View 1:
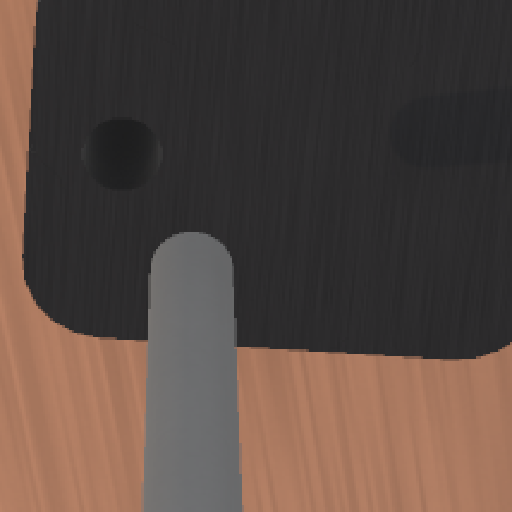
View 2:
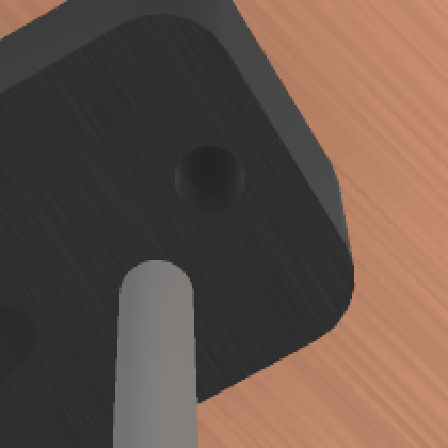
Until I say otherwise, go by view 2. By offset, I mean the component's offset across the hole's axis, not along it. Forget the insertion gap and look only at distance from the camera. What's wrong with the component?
Too far from the camera.
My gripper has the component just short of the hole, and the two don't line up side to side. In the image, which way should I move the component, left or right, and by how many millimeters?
Right, 5.3 mm
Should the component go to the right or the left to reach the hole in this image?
The right
